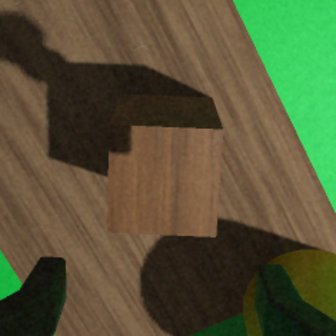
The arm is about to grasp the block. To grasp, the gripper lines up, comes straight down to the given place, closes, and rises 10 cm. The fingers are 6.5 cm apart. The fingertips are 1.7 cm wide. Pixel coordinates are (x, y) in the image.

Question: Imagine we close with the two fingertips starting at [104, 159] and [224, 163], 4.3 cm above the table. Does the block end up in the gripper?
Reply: Yes
